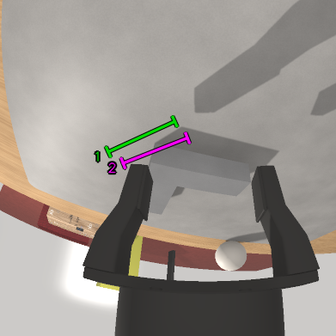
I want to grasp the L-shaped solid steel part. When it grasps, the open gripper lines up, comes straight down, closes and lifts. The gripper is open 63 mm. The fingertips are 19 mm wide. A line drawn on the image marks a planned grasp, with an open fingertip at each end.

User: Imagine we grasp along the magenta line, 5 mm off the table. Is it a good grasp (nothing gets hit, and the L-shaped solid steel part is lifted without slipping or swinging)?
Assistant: No.
